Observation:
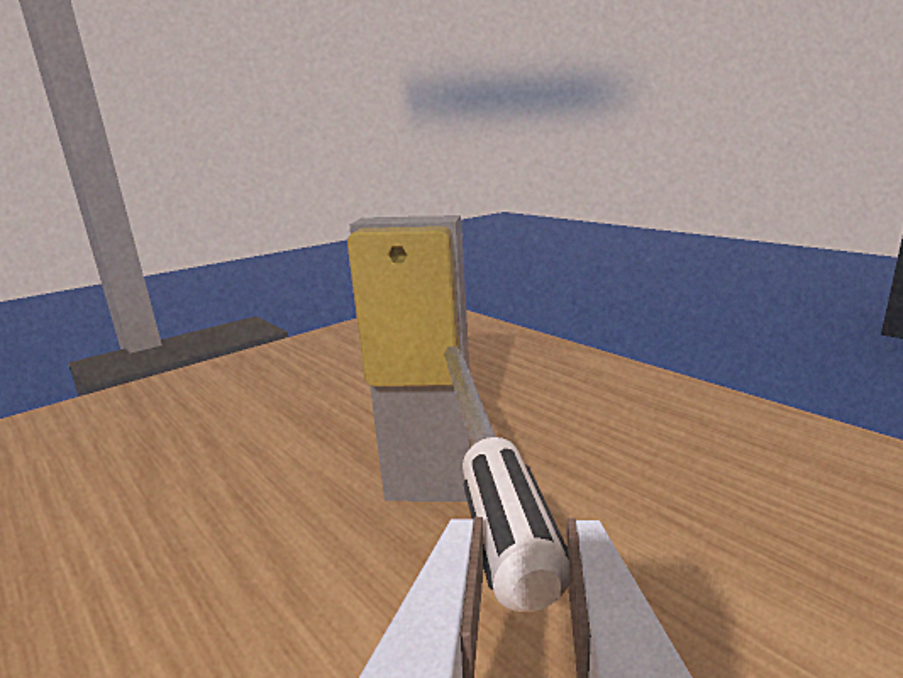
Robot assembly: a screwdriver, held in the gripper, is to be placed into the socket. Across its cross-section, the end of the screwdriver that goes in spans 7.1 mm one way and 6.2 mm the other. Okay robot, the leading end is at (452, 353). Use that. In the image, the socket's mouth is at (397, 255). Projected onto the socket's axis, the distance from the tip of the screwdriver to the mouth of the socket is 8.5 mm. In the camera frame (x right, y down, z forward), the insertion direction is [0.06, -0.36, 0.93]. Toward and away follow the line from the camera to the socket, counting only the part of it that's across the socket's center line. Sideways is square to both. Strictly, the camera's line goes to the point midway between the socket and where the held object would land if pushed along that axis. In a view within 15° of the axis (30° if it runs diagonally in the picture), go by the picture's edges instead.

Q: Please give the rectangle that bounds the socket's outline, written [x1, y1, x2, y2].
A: [388, 246, 406, 263]
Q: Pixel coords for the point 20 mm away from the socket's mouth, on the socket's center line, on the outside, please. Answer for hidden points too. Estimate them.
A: (384, 267)
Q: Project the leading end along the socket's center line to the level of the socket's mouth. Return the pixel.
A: (455, 345)
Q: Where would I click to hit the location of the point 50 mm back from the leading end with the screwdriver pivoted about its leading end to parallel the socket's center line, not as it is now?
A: (430, 412)
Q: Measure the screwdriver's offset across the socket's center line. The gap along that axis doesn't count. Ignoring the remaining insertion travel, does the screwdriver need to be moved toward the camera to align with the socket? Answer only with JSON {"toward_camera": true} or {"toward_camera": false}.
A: {"toward_camera": true}
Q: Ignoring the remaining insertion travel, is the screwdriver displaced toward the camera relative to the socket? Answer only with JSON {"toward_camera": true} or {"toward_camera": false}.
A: {"toward_camera": false}
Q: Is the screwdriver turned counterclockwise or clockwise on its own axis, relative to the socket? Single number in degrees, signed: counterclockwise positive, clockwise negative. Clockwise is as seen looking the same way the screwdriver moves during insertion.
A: -1
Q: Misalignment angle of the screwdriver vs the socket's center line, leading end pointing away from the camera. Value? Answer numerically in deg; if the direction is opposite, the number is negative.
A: 10
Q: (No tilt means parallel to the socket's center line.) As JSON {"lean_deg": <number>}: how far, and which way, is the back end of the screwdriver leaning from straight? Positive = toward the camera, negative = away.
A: {"lean_deg": 10}
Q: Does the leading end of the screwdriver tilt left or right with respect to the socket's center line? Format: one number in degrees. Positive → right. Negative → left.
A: -11
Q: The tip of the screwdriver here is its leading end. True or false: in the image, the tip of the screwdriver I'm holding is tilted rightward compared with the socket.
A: False
